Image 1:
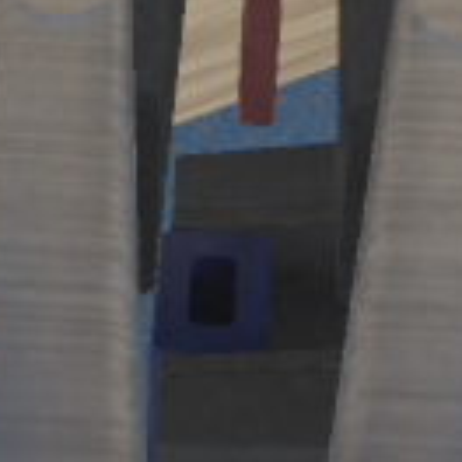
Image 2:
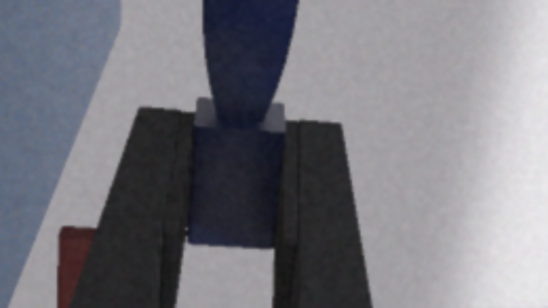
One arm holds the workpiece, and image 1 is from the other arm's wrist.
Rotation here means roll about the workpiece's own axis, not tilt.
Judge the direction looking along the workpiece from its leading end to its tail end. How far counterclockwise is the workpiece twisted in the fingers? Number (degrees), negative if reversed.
-2
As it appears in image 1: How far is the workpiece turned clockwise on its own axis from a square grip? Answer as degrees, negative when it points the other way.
2
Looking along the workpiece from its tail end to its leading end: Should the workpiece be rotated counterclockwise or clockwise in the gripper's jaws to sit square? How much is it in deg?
clockwise, 2°
